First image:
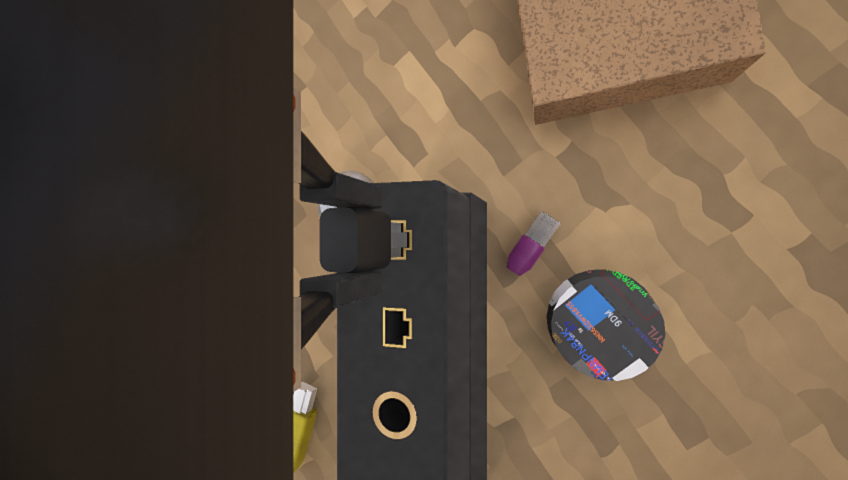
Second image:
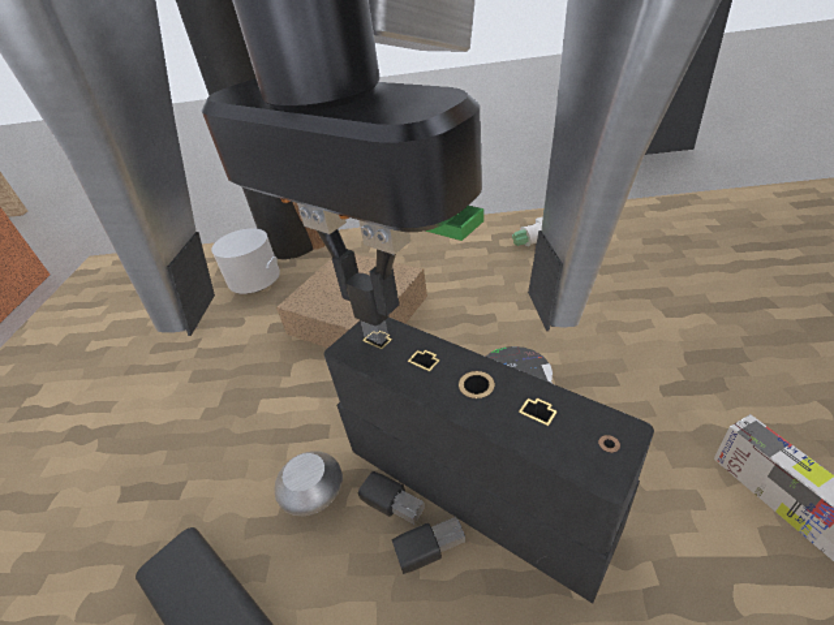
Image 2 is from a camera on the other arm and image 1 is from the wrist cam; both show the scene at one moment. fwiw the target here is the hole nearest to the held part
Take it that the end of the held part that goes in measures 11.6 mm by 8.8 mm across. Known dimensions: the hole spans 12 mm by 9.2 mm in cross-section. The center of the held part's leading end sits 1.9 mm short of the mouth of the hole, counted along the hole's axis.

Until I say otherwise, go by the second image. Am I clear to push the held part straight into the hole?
Yes. It's lined up and straight, so push it straight in.
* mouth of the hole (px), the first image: x=394, y=240
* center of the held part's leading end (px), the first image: x=392, y=240
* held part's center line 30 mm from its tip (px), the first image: x=351, y=240
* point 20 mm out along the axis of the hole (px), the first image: x=369, y=240
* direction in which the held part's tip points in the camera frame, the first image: [0.30, 0.00, 0.95]
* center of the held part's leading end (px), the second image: x=376, y=337
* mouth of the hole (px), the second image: x=377, y=339
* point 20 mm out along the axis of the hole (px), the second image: x=370, y=311
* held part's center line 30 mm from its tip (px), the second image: x=366, y=292
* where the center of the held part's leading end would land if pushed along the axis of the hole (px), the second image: x=377, y=339
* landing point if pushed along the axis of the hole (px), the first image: x=394, y=240
